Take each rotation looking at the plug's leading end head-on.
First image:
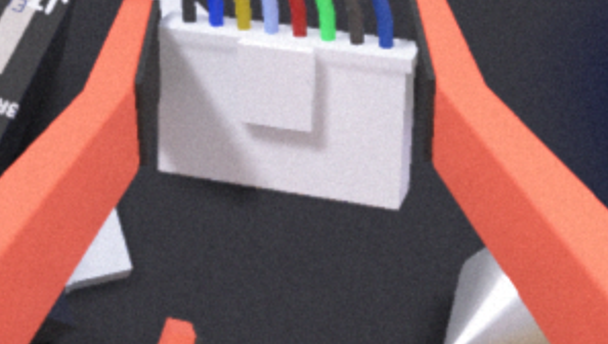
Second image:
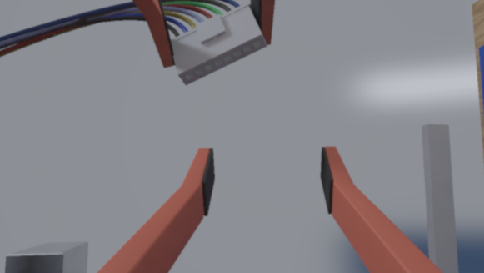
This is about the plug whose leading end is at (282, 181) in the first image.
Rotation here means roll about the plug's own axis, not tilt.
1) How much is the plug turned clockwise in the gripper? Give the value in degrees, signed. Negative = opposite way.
-18.1

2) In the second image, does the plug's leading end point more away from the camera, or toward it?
Toward

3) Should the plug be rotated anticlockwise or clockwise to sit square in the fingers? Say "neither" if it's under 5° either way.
Clockwise
